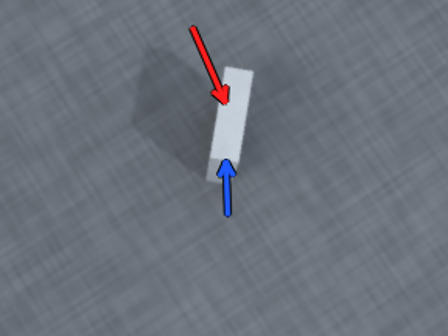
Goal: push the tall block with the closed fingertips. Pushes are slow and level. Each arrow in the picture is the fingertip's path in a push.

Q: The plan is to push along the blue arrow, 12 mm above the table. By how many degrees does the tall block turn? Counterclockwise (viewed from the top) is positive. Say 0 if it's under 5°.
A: 0
